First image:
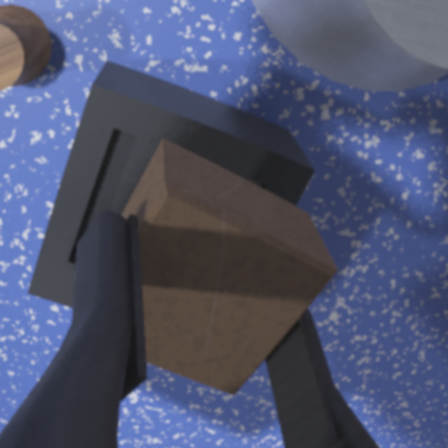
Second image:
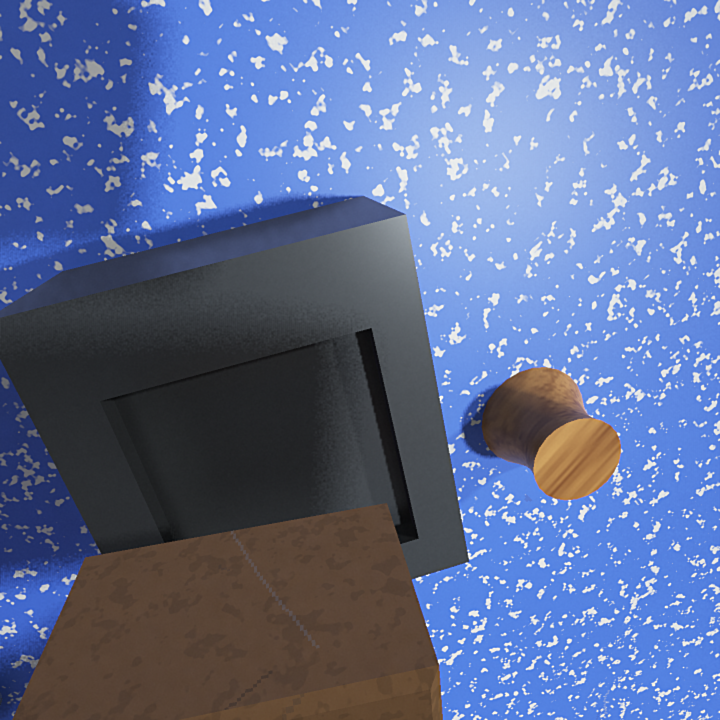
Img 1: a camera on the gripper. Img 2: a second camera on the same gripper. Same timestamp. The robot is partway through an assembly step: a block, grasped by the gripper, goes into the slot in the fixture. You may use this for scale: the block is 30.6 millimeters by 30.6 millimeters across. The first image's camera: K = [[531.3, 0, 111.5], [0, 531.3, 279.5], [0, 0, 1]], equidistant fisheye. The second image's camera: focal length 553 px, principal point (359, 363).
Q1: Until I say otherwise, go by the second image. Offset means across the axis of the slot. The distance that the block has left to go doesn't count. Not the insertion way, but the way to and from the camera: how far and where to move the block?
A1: 8.9 mm closer to the camera

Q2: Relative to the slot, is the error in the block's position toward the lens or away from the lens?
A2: Away from the lens

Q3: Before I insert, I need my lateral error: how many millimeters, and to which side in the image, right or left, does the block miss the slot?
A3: 2.1 mm, left

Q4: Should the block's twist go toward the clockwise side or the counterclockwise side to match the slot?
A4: counterclockwise

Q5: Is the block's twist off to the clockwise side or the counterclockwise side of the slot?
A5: clockwise

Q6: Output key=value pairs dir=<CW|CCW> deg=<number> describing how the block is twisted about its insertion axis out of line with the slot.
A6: dir=CW deg=6

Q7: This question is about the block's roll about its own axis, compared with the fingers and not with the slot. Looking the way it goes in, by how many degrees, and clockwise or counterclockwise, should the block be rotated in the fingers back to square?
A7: It should be rotated 6° clockwise back to square.
